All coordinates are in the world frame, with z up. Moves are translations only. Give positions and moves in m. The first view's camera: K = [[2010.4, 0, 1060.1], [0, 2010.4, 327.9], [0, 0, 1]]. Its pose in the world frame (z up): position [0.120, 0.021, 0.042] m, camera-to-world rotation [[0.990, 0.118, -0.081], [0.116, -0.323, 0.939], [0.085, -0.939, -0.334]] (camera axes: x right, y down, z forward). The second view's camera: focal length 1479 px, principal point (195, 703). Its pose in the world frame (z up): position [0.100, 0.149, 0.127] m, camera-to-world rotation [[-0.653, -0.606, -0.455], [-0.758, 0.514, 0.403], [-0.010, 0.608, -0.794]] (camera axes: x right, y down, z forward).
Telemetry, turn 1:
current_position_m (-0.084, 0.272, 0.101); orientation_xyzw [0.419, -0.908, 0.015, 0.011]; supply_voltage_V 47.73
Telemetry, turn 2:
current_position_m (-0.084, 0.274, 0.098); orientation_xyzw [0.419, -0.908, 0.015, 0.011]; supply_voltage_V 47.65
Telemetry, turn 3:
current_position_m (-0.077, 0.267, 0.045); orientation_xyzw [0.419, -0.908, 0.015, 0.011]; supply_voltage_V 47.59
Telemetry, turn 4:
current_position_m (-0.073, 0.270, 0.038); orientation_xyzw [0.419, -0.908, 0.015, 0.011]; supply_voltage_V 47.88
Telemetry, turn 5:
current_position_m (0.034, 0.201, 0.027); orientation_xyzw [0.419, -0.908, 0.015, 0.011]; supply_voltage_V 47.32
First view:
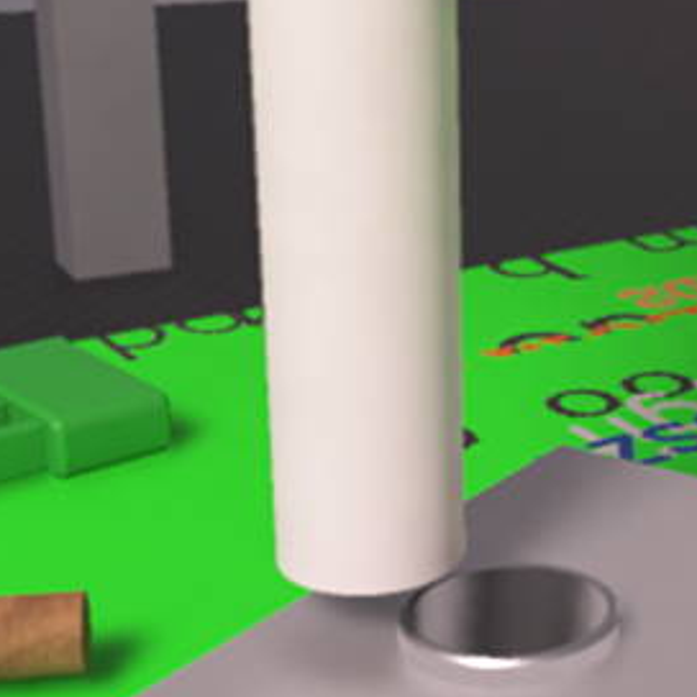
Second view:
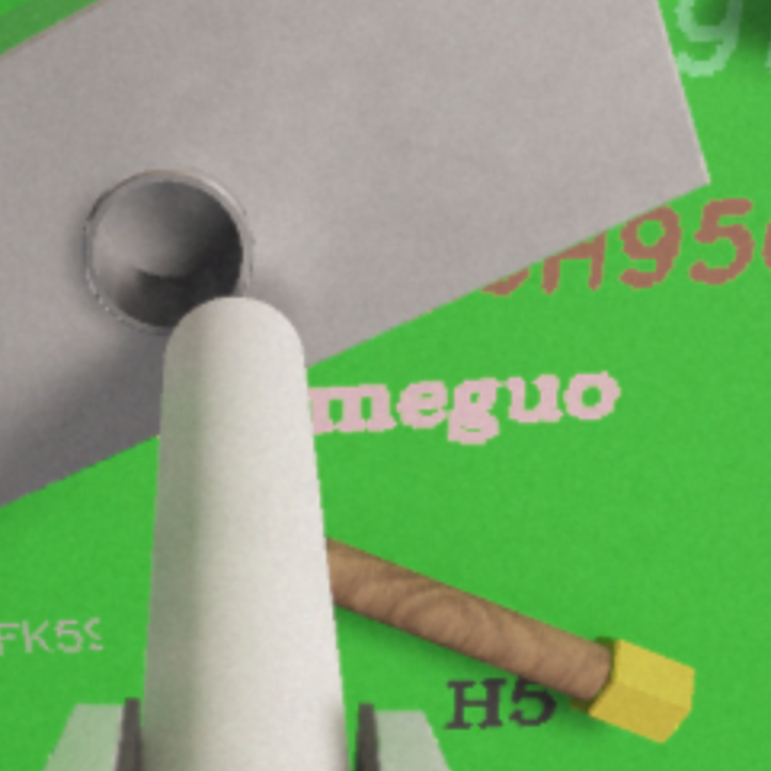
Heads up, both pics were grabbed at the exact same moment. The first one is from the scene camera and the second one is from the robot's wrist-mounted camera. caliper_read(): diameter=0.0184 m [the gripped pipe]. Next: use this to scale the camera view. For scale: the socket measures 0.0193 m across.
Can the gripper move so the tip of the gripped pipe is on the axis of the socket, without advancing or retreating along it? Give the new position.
(0.050, 0.199, 0.027)
